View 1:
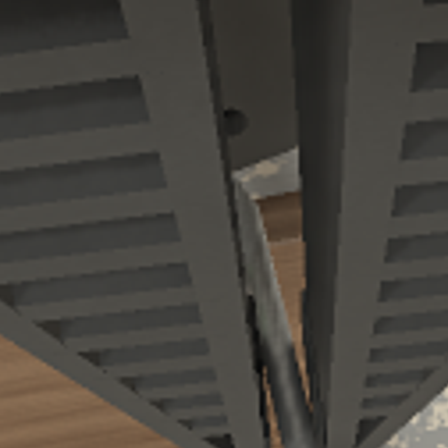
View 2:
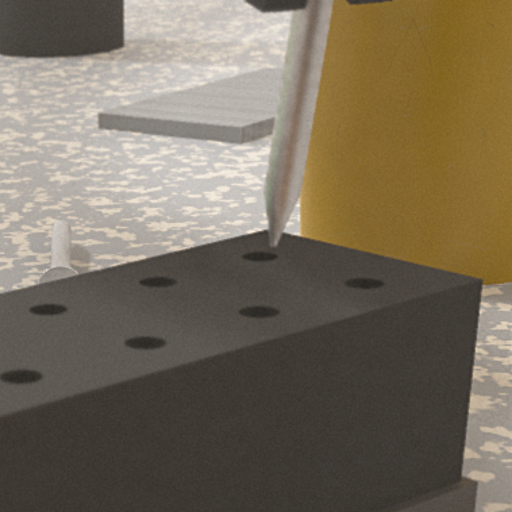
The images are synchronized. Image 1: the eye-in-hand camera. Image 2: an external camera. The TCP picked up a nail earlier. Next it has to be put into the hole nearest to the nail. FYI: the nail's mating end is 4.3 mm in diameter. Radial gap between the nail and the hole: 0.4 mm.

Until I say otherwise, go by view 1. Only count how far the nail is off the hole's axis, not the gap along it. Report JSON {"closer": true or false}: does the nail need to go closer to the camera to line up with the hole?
{"closer": true}
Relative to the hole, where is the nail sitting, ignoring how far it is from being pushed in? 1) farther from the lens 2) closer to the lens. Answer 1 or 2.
1
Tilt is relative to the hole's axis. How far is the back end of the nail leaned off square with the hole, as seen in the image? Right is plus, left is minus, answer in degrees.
5°
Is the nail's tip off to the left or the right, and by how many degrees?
The left, 5°
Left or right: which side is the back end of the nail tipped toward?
Right
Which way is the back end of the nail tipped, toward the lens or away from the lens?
Away from the lens
